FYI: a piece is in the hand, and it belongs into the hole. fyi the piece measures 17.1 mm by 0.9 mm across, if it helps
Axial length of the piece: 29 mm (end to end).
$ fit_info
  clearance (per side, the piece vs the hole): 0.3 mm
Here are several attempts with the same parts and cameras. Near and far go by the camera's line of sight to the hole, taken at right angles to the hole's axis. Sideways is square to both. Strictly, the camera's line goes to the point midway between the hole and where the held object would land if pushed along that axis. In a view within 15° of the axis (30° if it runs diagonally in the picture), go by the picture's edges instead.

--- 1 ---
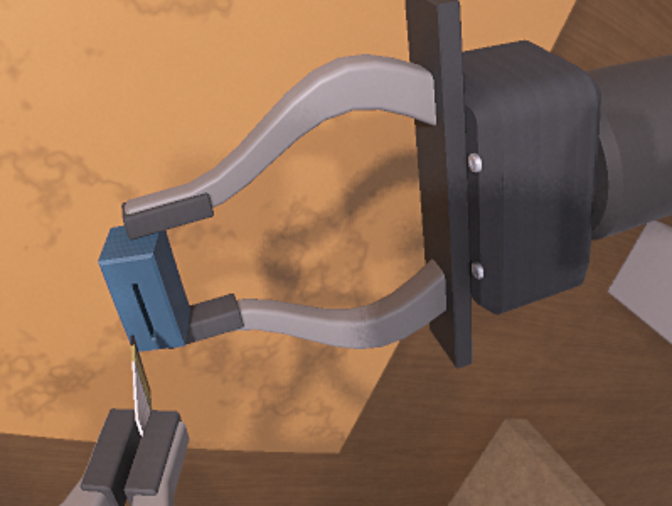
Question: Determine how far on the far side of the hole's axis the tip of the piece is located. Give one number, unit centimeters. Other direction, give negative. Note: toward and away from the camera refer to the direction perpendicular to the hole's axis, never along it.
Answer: 0.44
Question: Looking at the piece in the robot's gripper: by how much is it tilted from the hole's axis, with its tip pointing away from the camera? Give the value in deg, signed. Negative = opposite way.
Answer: 7
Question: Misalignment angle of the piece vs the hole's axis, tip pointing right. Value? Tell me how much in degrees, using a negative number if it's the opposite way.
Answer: -10
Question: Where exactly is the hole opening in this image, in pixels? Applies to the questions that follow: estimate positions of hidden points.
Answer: [144, 312]

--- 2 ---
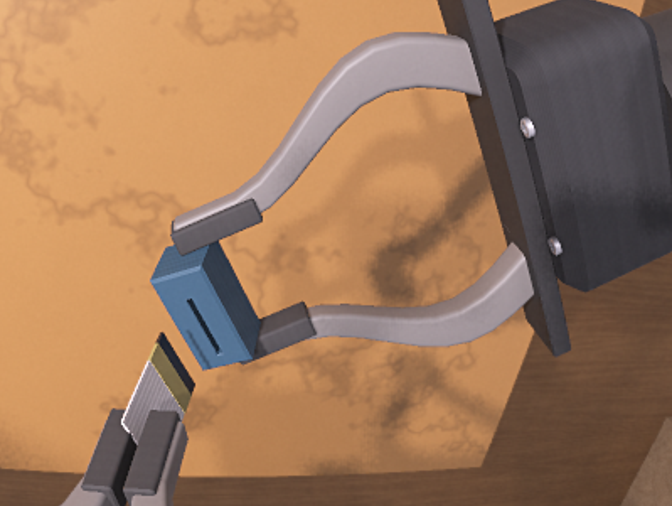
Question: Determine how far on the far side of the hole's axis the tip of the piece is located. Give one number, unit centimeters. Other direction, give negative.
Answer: 0.35
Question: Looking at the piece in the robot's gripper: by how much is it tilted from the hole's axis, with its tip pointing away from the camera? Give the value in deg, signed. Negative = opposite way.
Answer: -2
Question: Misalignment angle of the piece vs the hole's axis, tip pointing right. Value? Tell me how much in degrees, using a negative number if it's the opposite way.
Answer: 2
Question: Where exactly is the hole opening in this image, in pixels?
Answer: [204, 327]

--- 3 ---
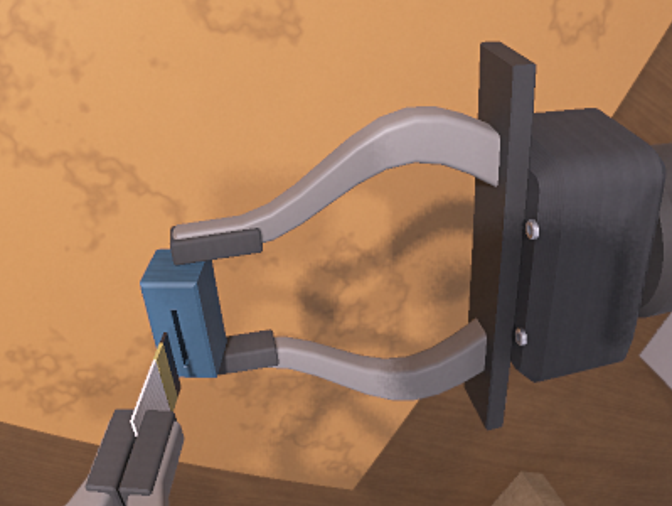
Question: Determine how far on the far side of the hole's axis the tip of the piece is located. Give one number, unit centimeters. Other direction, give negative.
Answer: 0.00
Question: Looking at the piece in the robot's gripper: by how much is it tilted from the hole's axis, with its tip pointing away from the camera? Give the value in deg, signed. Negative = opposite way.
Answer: 0
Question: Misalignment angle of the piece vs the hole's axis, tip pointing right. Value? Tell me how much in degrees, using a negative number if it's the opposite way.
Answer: 0
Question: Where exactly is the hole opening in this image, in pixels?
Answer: [180, 339]

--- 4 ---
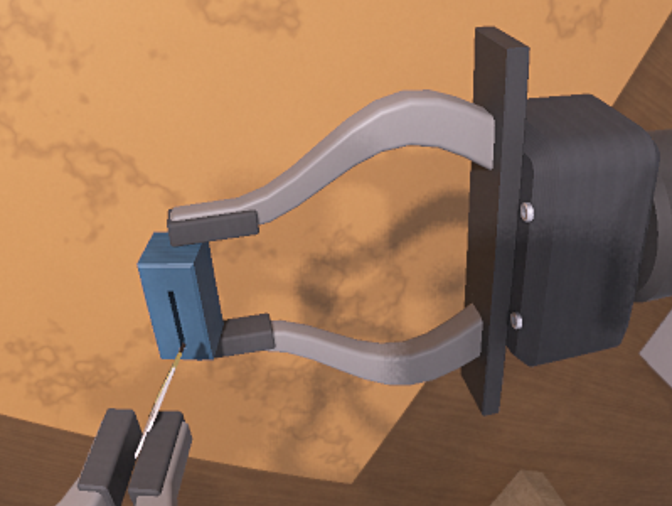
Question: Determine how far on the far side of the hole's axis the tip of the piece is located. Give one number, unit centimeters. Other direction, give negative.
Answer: 0.50
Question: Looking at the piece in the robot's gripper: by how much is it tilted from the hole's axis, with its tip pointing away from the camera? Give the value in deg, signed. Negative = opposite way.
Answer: 6
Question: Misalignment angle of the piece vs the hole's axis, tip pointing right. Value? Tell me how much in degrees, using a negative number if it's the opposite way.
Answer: 2
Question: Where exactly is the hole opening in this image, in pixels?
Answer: [176, 321]

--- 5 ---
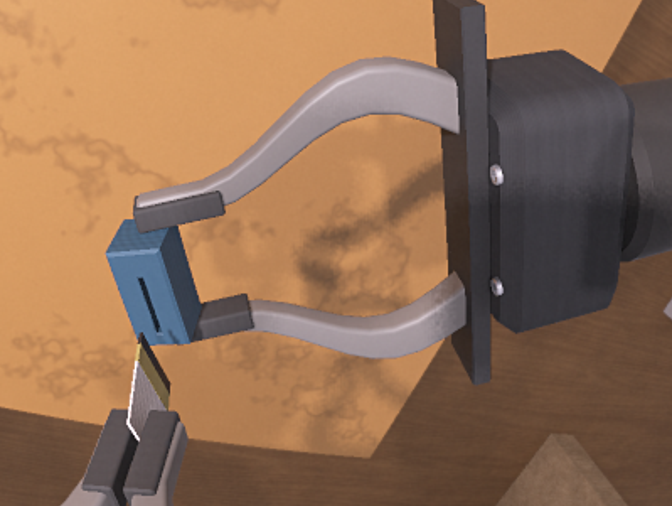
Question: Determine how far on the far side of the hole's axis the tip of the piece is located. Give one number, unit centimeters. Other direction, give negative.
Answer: 0.32
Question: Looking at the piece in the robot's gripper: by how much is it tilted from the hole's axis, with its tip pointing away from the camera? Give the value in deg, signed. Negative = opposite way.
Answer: 5
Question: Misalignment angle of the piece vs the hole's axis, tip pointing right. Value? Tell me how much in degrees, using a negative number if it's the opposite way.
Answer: -8
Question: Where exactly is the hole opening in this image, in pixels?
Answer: [150, 307]

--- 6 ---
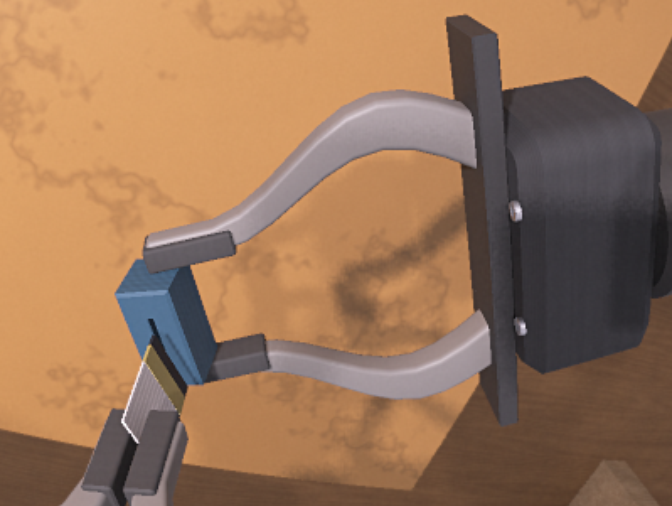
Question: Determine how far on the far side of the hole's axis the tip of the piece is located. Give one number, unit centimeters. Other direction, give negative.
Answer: -0.22
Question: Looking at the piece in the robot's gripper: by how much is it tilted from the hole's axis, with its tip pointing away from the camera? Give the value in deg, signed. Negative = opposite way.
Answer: 4
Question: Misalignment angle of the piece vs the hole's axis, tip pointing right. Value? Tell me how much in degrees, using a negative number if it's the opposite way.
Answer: -4
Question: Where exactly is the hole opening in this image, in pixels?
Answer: [161, 348]
